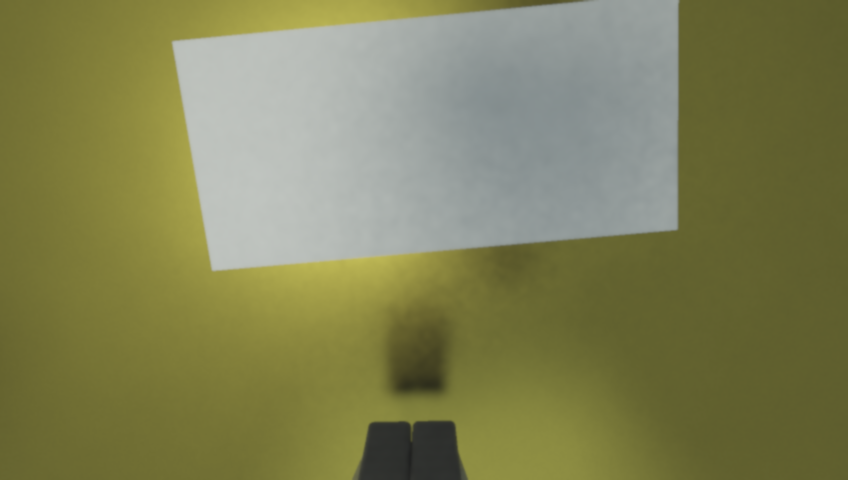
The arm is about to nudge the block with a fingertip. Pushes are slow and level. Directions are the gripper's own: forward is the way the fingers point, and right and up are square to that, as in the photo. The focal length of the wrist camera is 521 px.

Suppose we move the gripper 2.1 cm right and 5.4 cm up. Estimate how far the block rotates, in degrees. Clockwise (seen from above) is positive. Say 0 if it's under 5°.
-25
